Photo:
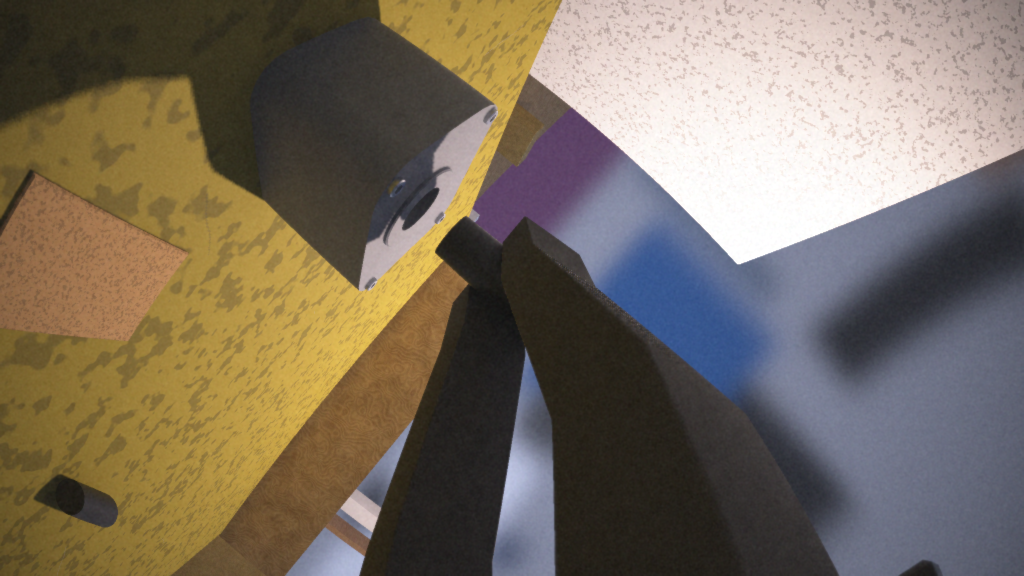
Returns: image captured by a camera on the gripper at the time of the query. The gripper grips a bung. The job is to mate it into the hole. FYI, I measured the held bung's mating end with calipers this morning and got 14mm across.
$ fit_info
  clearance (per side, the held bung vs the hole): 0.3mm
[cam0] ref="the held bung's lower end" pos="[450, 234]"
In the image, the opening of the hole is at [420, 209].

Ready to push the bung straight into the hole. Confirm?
Yes. It's lined up and straight, so push it straight in.
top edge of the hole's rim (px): [439, 188]
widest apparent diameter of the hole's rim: 55 px
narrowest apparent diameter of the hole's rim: 13 px
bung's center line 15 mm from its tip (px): [494, 271]
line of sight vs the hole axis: 76.7 degrees
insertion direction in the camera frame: [-0.76, -0.65, -0.07]
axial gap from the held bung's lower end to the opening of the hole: 11 mm
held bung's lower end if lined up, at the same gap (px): [450, 234]
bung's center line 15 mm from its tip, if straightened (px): [494, 271]
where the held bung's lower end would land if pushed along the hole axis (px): [421, 208]
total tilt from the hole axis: 0.0 degrees
